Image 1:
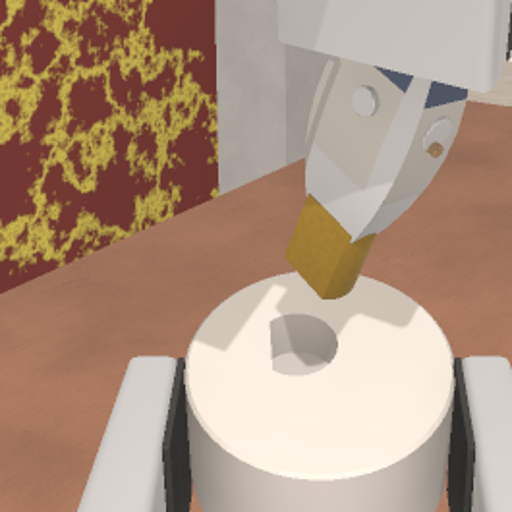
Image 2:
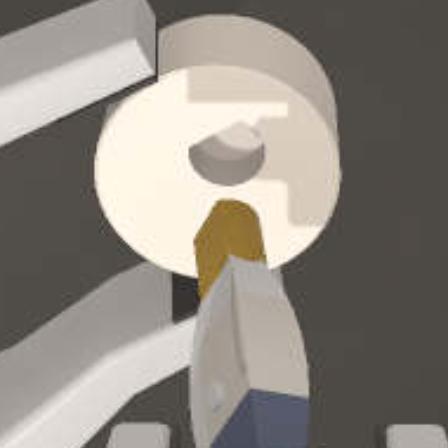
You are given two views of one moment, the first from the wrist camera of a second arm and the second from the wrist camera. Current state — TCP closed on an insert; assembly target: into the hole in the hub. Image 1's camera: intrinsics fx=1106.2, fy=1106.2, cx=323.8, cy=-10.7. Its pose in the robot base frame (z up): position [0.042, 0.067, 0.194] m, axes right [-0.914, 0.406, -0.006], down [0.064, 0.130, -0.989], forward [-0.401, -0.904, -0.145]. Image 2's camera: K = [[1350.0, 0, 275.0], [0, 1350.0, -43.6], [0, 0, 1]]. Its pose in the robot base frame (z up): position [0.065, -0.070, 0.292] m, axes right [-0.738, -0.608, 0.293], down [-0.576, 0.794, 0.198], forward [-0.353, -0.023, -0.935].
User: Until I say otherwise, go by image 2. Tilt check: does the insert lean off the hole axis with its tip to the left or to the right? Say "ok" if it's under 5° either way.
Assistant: left
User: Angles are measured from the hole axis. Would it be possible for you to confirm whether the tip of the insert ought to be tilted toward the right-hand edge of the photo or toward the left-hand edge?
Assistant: It ought to be tilted toward the right-hand edge.
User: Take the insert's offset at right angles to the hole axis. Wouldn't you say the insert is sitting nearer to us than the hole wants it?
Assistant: No
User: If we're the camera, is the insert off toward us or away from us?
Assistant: away from us
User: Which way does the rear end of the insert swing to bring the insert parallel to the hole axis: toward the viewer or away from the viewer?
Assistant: toward
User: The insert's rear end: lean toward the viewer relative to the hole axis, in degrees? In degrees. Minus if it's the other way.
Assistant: -15
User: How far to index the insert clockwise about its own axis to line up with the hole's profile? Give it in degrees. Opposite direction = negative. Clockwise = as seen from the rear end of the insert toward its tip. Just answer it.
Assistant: 35
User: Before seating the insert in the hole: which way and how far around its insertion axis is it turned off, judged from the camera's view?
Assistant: counterclockwise 35°
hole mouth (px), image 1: (296, 343)
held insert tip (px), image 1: (318, 272)
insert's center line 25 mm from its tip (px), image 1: (391, 96)
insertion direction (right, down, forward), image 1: [-0.01, 0.88, 0.47]
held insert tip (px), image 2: (223, 223)
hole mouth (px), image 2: (226, 152)
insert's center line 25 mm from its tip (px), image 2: (249, 399)
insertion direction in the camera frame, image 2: [0.01, -0.37, 0.93]
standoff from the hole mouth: 12.3 mm
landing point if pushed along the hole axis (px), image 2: (227, 171)
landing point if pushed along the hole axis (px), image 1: (317, 350)
